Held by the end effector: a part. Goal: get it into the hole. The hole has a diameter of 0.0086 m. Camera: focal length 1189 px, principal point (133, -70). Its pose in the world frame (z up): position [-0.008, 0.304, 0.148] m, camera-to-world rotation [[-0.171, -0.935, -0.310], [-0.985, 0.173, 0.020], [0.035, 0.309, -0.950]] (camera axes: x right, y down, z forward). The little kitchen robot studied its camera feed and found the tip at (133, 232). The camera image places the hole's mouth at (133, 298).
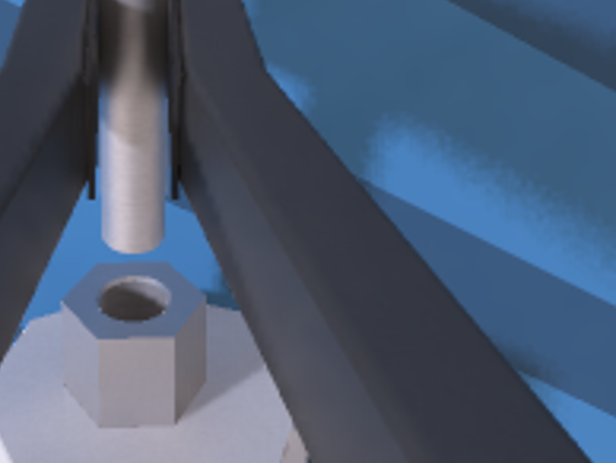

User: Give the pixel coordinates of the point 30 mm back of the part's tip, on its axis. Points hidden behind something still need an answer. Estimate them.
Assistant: (133, 20)

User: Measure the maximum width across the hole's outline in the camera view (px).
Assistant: 68 px

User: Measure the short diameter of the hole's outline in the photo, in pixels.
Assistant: 41 px

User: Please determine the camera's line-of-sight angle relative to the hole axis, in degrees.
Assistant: 55°

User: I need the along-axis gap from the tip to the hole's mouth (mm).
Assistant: 10.0 mm

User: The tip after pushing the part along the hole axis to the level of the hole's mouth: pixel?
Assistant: (134, 301)

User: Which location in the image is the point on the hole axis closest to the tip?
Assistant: (132, 229)

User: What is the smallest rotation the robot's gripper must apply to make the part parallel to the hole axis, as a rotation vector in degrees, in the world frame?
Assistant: [1, 7, 1]

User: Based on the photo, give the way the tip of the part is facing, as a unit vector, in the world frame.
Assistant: [-0.98, 0.17, -0.13]

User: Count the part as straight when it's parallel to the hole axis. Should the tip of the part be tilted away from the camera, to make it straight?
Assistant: No

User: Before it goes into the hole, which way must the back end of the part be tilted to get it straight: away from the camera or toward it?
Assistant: The back end must be tilted 7° away from the camera.

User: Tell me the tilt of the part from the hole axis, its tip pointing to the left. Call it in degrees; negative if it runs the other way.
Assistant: 1

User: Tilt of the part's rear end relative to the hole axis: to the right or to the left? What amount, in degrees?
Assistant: right, 1°

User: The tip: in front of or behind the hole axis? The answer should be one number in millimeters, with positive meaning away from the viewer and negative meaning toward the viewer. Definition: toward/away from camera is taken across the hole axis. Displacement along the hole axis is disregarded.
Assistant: -0.7

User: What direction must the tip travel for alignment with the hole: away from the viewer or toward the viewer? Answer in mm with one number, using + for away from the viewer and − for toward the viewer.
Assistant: 0.7
